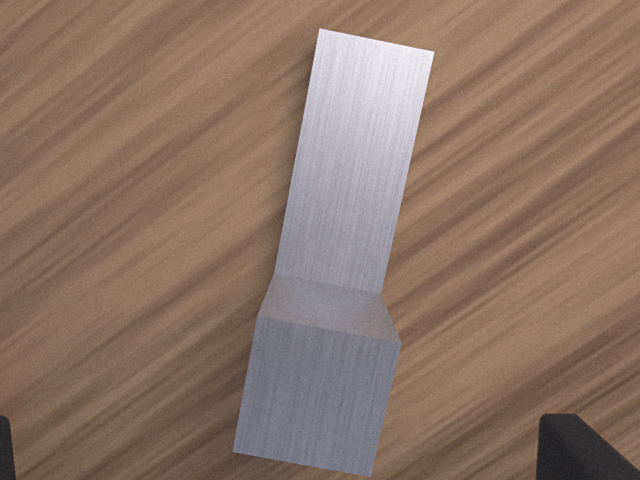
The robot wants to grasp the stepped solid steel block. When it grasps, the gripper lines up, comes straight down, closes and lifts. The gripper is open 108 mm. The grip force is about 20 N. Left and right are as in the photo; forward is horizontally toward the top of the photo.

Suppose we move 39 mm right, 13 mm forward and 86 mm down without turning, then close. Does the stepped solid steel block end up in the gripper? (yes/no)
yes

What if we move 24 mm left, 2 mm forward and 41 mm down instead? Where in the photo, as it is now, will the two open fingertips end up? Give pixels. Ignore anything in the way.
[10, 375] and [392, 373]

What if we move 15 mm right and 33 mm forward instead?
[76, 313] and [625, 310]

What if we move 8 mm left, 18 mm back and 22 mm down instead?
[41, 478] and [467, 477]
